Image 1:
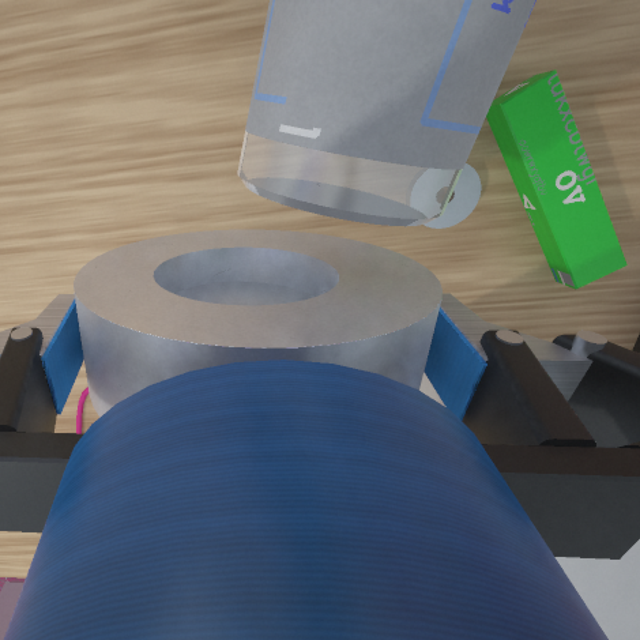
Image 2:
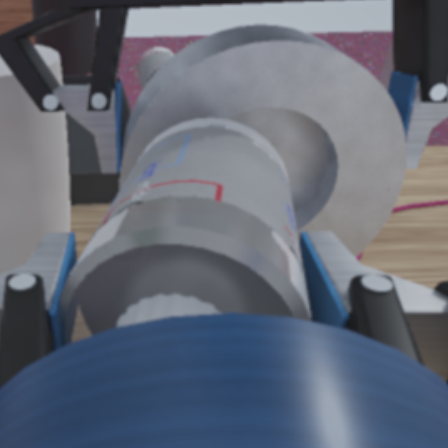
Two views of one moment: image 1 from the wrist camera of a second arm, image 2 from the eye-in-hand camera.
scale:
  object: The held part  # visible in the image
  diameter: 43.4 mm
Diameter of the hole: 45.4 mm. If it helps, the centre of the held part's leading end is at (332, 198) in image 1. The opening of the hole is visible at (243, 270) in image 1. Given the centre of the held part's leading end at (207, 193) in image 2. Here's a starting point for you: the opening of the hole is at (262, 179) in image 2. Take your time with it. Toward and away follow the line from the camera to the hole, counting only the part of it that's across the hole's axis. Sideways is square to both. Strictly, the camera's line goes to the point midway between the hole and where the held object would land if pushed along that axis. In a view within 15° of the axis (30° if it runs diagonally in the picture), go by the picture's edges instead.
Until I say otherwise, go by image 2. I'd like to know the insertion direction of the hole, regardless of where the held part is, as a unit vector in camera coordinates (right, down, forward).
[0.07, -0.53, 0.84]
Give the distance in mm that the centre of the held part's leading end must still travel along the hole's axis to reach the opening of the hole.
18.0 mm
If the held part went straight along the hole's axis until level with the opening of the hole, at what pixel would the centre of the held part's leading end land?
(202, 168)
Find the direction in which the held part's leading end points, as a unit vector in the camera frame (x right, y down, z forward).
[0.24, -0.47, 0.85]
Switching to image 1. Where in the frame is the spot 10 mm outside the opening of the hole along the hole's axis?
(245, 231)
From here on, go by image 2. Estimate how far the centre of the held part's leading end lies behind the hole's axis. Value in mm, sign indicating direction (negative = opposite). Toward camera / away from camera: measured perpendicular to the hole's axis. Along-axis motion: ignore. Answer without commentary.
-10.5
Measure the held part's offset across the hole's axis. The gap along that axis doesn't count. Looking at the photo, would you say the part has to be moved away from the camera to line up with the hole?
Yes
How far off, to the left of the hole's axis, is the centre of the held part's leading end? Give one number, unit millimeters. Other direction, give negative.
+15.9
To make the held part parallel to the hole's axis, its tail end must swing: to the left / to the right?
right
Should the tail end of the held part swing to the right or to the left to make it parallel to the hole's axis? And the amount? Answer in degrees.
right, 8 degrees
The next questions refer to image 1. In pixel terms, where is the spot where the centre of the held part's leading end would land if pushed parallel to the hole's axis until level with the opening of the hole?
(323, 275)
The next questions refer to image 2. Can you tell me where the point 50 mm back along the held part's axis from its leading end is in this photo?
(189, 284)
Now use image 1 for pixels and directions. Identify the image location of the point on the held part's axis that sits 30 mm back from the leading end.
(381, 36)
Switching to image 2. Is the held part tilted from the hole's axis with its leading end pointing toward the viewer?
no
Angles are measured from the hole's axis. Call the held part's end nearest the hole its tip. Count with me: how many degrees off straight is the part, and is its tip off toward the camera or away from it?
7 degrees, away from the camera.
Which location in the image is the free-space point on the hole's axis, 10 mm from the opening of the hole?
(268, 193)
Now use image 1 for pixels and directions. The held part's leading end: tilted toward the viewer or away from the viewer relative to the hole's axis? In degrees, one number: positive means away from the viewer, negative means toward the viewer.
+2
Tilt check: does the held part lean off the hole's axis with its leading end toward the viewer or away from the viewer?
away
